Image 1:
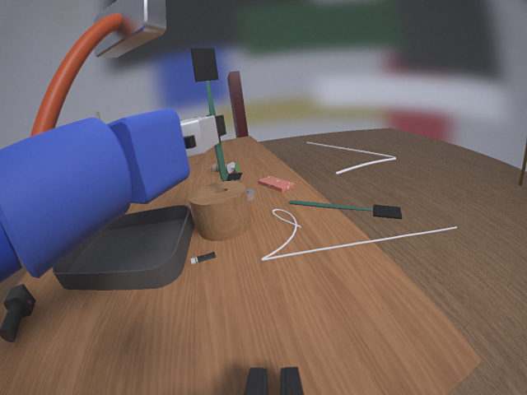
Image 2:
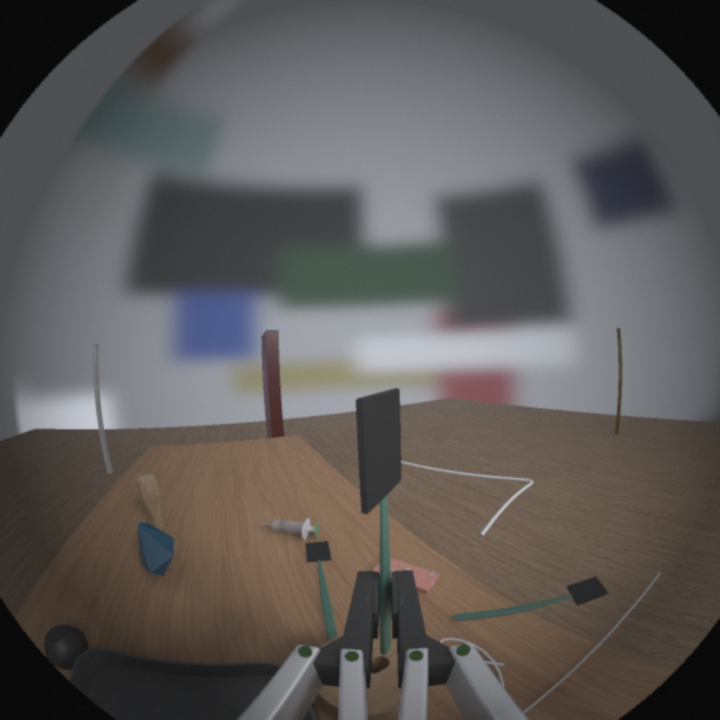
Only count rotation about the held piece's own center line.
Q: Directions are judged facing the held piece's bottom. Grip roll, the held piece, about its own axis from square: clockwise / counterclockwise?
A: counterclockwise

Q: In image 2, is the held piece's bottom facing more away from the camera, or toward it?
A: away

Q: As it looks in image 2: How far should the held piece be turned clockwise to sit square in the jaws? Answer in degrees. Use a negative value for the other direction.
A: -25
